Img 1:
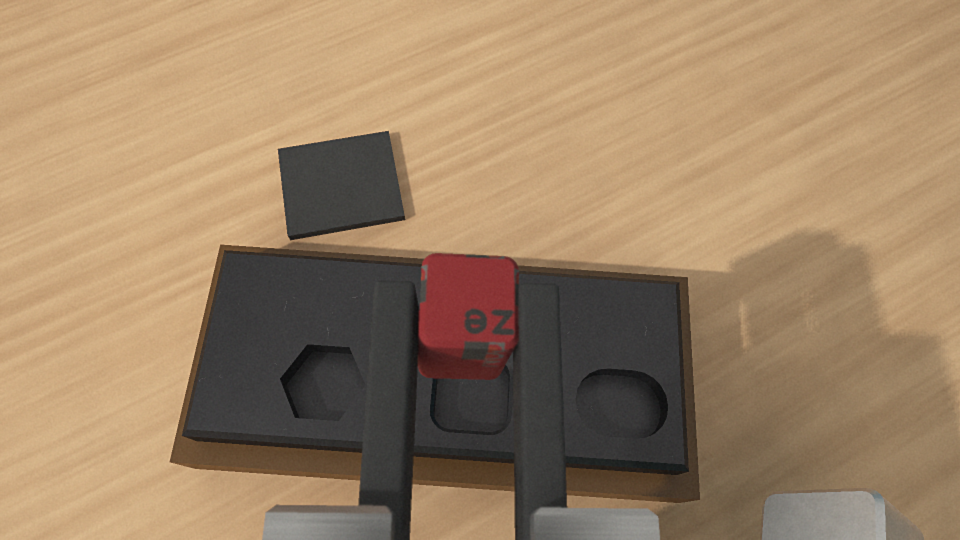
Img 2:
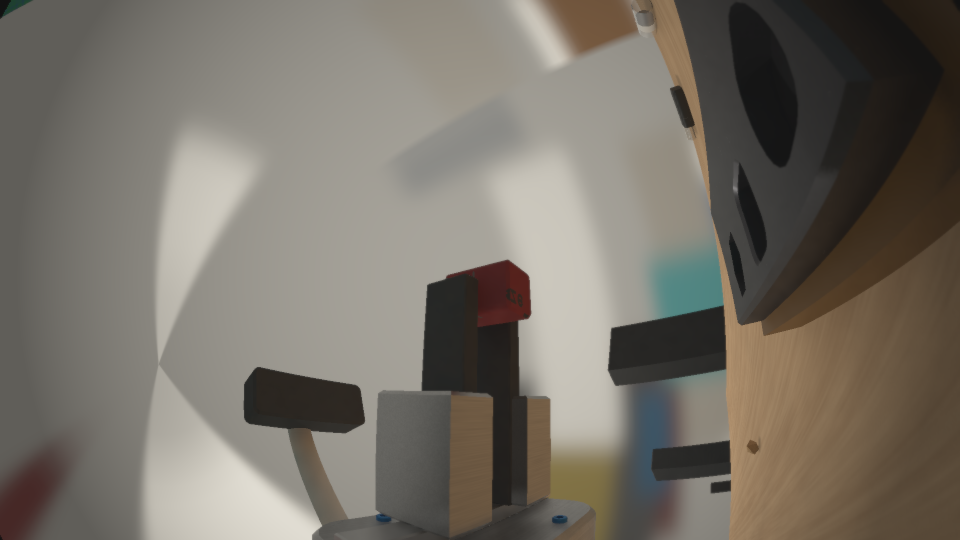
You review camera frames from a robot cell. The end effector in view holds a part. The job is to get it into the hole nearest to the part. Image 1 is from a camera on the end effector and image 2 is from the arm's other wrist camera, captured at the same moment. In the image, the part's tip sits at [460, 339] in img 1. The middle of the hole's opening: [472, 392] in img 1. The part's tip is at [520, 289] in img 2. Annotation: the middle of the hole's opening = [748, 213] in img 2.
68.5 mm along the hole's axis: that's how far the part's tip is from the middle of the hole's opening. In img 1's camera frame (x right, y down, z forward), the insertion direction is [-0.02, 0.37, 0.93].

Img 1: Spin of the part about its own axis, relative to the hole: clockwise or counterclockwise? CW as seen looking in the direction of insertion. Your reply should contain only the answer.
counterclockwise
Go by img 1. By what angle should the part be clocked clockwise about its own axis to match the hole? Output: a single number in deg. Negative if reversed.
+3.2
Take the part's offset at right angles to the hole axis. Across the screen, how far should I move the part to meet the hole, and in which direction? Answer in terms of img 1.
3.1 mm to the right
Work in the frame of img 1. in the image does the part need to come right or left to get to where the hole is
right
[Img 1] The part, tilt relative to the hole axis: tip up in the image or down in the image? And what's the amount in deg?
up, 0.4 degrees
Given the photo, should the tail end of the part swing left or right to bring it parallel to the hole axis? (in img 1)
left
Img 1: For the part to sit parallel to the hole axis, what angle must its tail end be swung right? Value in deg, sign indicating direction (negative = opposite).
-3.9
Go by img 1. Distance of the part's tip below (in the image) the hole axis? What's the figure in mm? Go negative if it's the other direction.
+3.7
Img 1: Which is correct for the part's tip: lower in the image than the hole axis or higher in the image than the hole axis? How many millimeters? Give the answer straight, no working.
lower, 3.7 mm
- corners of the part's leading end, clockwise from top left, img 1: [425, 303], [496, 305], [496, 376], [422, 374]
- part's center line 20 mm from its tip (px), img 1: [468, 306]
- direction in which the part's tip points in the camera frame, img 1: [-0.09, 0.37, 0.93]
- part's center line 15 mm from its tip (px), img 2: [479, 297]
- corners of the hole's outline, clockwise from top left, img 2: [735, 154], [767, 238], [755, 267], [733, 196]
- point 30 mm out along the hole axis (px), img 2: [641, 242]
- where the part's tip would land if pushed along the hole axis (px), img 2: [752, 232]
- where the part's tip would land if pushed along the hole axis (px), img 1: [461, 405]
